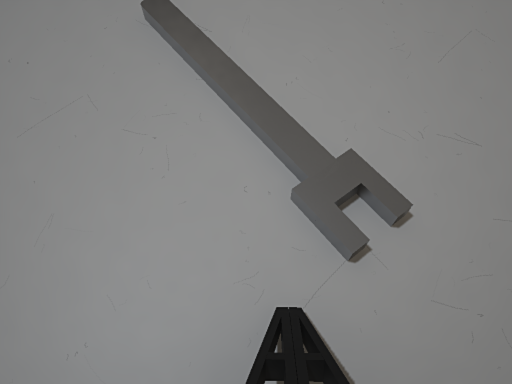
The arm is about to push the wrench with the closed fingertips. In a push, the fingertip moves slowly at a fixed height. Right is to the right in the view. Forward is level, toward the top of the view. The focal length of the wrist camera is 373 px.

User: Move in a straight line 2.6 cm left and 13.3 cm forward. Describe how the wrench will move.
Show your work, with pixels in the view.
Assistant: The push goes from [288, 314] to [229, 59].
In the view, it goes mostly up.
The center of mass is at [254, 106].
The push's line passes left of the center of mass.
Pushing up, left of the center of mass, turns it clockwise.
Answer: It slides, and turns clockwise by about 5° (seen from above).
